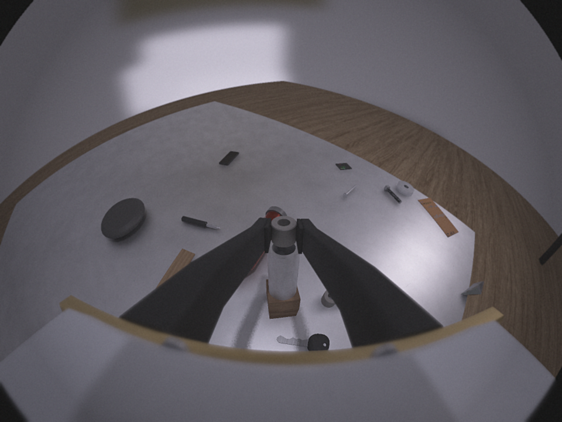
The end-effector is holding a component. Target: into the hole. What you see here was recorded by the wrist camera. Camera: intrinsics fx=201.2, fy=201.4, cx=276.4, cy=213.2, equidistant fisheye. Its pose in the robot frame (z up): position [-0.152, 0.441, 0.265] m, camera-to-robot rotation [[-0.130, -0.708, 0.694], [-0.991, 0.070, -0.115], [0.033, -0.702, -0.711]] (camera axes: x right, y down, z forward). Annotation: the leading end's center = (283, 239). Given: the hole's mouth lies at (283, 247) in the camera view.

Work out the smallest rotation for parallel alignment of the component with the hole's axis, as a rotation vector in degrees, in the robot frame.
[1, 0, 0]
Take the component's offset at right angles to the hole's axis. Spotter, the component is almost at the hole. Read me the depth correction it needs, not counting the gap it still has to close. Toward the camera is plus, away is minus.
-5.0 mm
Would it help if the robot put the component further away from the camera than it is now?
Yes
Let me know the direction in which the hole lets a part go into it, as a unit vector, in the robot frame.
[-0.25, 0.00, -0.97]
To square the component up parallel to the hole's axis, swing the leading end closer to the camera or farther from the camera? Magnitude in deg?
Closer, 0.2 deg
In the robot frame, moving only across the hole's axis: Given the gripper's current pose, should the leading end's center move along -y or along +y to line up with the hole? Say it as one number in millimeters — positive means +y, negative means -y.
-1.1
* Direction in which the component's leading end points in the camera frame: [0.02, 0.85, 0.52]
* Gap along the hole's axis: 12.2 mm
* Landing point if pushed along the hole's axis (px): (283, 251)
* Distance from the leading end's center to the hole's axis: 5.0 mm
